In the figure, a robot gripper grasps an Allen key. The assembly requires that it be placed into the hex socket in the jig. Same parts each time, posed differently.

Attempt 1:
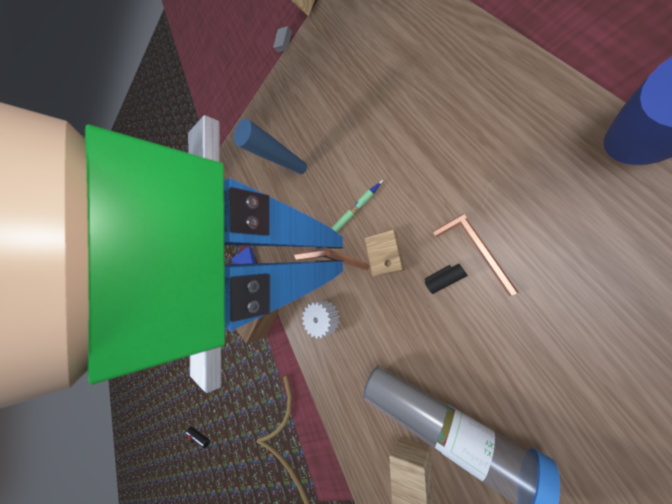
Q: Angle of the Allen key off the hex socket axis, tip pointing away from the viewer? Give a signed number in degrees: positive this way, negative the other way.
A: -2

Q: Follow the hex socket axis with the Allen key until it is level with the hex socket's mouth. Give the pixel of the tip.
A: (371, 267)

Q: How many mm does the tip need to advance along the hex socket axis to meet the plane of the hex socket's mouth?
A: Unclear from this far: probably 6 to 27 mm. A closer look would settle it.

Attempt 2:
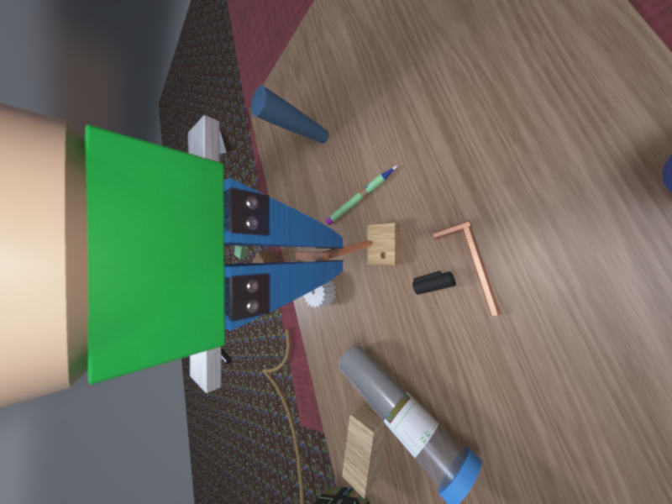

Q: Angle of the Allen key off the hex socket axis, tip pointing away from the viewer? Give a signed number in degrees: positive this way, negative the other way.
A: 4

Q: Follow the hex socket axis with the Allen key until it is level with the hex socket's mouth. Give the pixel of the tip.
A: (376, 243)

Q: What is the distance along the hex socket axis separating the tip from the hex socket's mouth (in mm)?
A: 11 mm

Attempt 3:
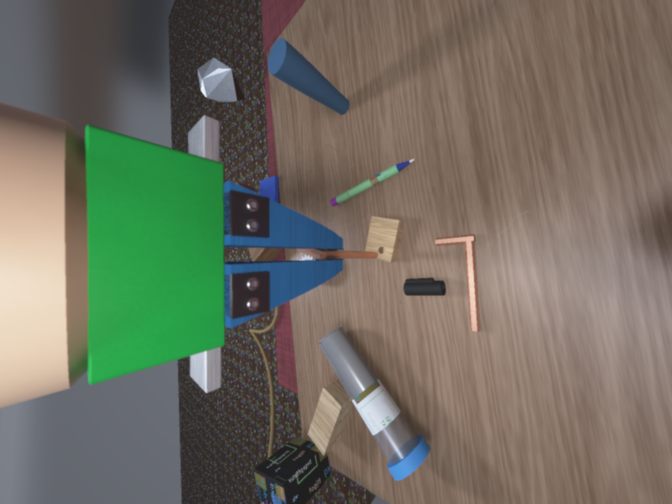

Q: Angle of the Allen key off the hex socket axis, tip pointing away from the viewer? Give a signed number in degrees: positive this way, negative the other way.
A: -2

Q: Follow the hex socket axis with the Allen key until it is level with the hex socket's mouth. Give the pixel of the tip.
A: (380, 255)

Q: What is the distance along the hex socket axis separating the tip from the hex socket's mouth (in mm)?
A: 8 mm

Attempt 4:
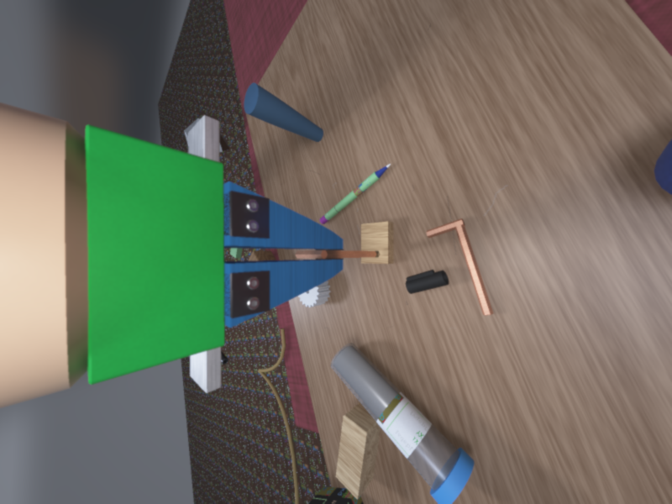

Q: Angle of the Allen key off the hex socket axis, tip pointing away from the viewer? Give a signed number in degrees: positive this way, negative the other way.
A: 0

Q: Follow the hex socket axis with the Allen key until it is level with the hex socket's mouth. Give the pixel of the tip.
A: (376, 254)

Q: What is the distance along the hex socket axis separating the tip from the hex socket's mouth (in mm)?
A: 5 mm

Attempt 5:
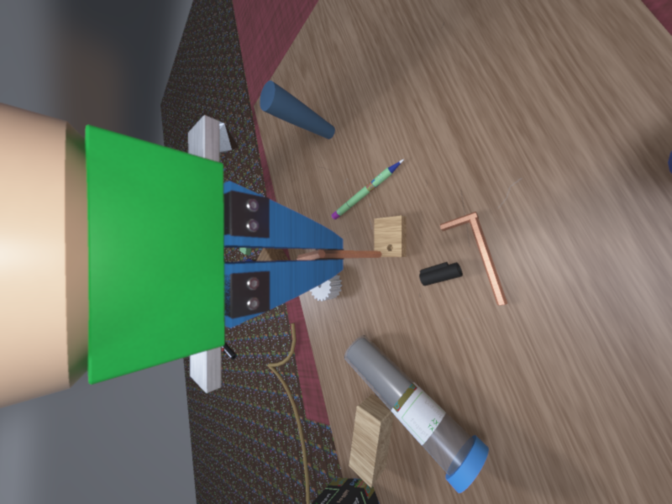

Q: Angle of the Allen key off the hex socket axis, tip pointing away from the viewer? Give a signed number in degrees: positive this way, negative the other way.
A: -7

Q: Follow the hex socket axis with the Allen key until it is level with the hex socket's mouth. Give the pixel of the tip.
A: (389, 254)

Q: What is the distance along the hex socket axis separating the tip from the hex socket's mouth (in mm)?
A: 17 mm

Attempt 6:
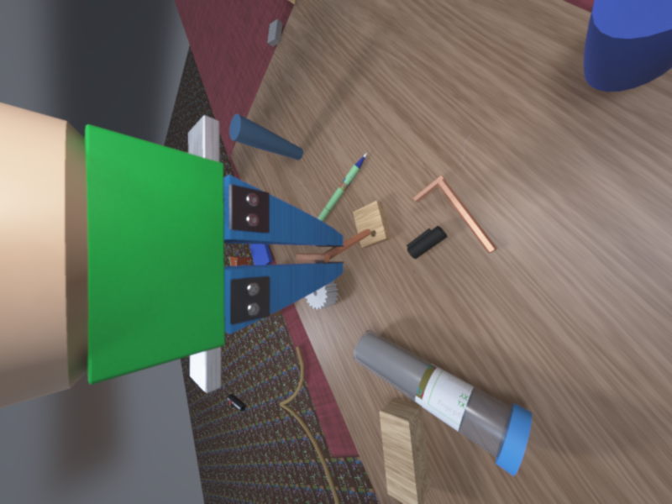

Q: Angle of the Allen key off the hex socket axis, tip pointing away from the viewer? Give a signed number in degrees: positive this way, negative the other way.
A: 8

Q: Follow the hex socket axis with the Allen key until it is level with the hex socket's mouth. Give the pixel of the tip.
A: (375, 232)

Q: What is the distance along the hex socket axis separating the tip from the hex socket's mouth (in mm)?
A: 12 mm

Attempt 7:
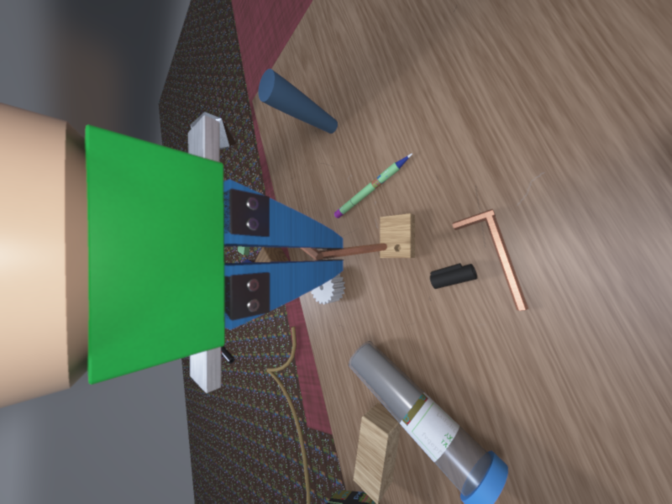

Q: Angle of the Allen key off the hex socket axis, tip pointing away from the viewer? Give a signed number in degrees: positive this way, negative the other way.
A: -14

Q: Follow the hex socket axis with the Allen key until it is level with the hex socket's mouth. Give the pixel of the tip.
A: (391, 246)

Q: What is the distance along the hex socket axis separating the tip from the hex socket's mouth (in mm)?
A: 11 mm

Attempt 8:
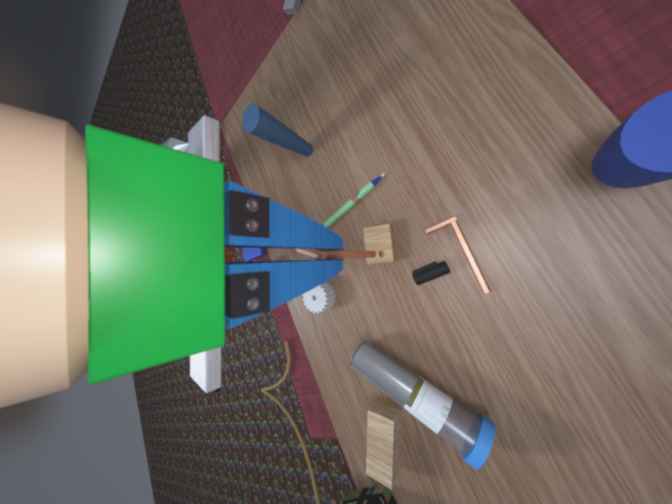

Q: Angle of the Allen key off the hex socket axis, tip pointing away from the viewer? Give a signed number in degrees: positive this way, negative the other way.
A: -9

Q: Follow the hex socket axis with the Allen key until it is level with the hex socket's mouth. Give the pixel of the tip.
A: (384, 253)

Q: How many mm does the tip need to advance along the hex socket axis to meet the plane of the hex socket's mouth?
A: Unclear from this far: probably 21 to 44 mm. A closer look would settle it.
